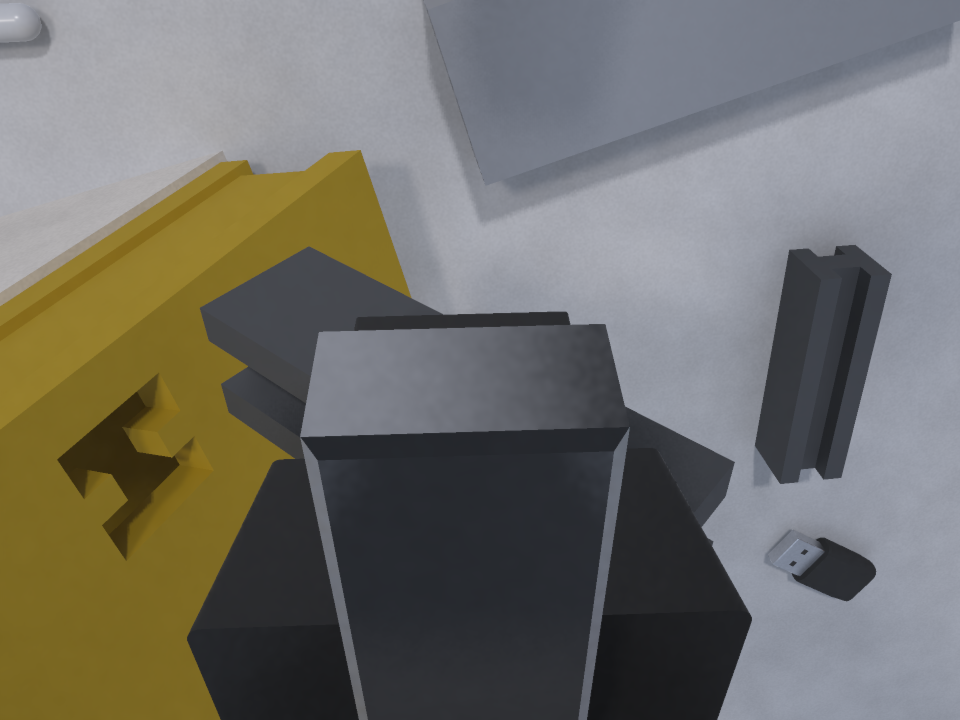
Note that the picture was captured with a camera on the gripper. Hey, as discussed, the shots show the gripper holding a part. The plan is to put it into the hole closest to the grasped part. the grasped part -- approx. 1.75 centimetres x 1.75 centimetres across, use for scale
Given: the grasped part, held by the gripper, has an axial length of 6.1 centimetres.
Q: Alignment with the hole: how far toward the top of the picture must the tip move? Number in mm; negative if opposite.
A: -20.7

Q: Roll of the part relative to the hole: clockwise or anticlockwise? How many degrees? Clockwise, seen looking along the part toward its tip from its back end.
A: Clockwise, 1°

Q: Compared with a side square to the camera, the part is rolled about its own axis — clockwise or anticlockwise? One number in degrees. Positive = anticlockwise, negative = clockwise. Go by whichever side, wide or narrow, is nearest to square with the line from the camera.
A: -36

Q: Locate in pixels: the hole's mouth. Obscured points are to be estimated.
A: (142, 465)

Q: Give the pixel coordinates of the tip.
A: (268, 329)

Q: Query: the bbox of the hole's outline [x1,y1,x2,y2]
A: [63, 380, 209, 551]

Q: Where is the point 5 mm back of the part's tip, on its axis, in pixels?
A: (293, 344)

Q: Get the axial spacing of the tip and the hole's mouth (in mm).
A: 23.4 mm

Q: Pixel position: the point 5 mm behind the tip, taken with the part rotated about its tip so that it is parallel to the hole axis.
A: (297, 331)

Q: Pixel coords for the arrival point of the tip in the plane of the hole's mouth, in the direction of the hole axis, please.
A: (150, 324)
